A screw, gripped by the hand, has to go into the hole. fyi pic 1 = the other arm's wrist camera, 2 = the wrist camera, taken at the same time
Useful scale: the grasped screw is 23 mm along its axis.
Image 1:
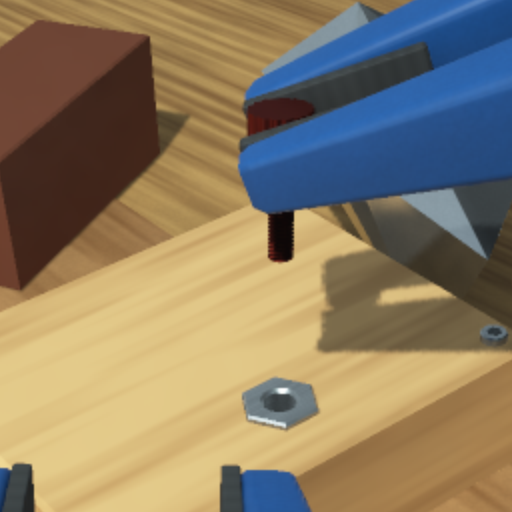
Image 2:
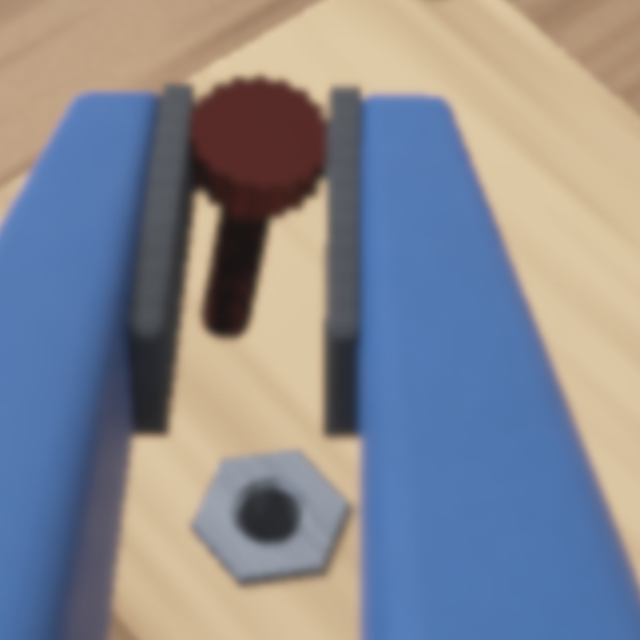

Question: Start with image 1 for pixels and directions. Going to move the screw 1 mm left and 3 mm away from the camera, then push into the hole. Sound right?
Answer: Not yet. Swing the screw's tail end 7° towards the camera, pivoting on its tip. Then make that move, and slide it straight in.
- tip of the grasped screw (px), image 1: [280, 257]
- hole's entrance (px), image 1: [279, 399]
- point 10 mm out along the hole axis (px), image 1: [279, 351]
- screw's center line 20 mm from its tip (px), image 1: [280, 127]
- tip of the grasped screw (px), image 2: [225, 319]
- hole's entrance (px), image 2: [270, 511]
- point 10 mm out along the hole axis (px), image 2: [270, 451]
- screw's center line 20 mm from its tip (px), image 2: [256, 155]
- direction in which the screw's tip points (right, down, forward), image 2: [-0.16, 0.61, 0.78]
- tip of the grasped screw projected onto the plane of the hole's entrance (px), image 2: [230, 518]
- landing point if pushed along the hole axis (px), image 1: [283, 412]
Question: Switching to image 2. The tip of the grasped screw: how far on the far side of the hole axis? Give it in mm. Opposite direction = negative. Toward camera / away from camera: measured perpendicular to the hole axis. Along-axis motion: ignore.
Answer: -1
